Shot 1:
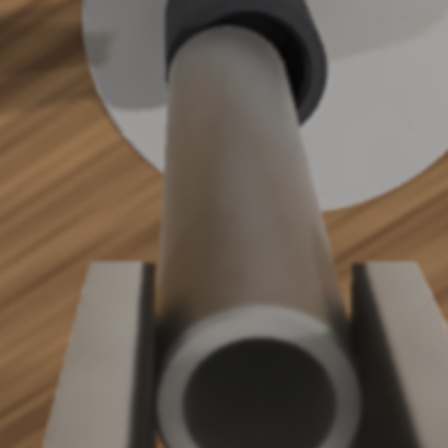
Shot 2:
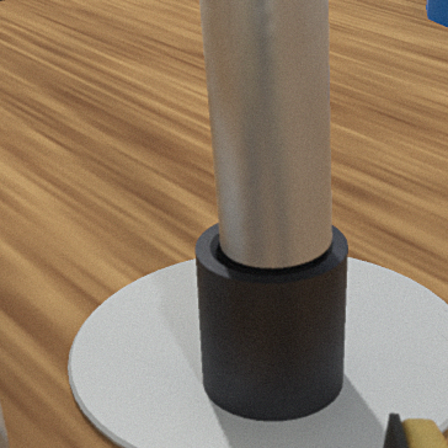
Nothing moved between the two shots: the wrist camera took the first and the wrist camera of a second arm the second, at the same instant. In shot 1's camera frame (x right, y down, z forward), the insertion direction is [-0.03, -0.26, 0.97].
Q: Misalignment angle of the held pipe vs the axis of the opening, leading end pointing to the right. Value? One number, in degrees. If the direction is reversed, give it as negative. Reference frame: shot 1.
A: 1
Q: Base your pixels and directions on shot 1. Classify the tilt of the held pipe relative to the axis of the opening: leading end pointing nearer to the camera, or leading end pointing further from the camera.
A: further
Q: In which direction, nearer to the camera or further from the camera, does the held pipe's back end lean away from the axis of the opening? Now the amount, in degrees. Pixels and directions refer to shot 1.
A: 2° nearer
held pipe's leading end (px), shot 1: (227, 82)
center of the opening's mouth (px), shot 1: (246, 73)
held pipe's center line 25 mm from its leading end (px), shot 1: (232, 137)
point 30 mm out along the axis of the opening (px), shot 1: (261, 144)
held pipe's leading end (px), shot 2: (275, 239)
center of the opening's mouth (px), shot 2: (271, 245)
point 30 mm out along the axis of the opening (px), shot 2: (269, 89)
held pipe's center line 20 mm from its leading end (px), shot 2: (270, 136)
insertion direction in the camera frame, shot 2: [0.05, 0.84, 0.54]
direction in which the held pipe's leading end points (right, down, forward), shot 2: [0.09, 0.82, 0.56]
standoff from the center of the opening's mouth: 3.2 mm
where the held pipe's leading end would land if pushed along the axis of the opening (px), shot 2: (275, 254)
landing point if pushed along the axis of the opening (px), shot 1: (226, 76)
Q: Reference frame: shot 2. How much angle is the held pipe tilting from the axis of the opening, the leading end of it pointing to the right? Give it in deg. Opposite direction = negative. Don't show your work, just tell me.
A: 2
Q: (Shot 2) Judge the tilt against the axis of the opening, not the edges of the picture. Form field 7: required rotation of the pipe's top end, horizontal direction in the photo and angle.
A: Right, 2°
